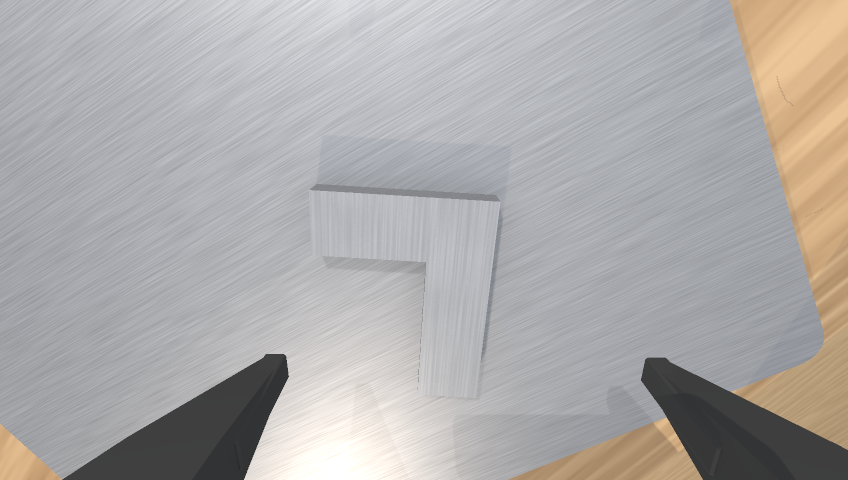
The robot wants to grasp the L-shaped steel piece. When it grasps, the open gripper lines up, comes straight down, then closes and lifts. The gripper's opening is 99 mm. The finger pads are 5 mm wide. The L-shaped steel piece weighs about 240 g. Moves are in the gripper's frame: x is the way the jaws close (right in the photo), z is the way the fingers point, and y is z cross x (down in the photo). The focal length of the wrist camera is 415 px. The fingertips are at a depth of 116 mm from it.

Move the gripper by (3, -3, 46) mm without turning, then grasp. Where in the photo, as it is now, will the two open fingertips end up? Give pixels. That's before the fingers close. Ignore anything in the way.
(334, 284) and (592, 286)

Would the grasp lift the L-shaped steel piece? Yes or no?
Yes

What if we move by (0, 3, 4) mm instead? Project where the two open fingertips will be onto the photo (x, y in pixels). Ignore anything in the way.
(294, 364) and (635, 367)

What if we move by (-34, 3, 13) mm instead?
(193, 345) and (509, 348)

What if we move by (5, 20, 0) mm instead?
(311, 422) and (646, 426)

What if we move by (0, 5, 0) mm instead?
(289, 380) and (639, 383)
